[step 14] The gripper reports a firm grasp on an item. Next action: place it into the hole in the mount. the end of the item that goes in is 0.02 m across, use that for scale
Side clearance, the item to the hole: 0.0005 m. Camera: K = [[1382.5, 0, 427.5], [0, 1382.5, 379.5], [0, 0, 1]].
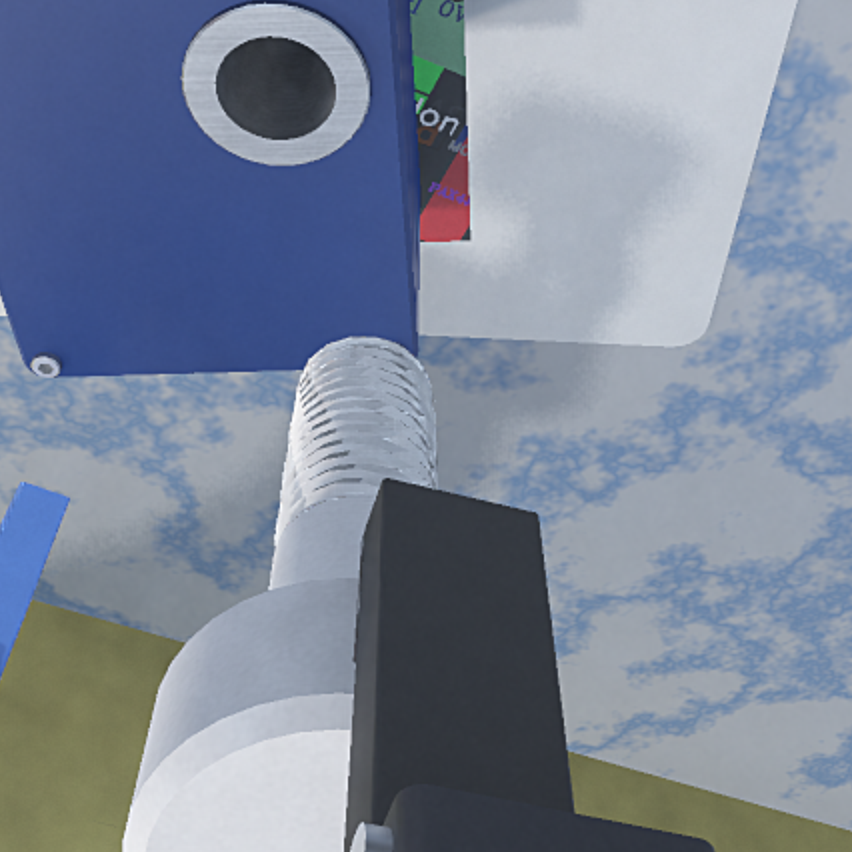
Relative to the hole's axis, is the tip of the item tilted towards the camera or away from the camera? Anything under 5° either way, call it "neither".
away
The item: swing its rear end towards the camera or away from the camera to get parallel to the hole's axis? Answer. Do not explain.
away
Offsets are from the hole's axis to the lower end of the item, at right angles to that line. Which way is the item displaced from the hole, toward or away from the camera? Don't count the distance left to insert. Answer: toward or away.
away
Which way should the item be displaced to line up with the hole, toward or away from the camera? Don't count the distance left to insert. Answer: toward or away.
toward
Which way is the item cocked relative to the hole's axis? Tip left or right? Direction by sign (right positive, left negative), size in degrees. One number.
1
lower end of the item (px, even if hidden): x=364, y=395
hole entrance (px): x=276, y=89
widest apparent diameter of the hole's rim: 122 px
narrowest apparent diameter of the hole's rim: 102 px
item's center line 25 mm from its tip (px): x=360, y=486
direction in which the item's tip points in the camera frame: [-0.02, -0.45, 0.89]
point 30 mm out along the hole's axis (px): x=260, y=194
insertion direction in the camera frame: [0.00, -0.70, 0.71]
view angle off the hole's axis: 33°
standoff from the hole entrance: 66.7 mm
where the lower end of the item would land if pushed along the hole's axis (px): x=378, y=128
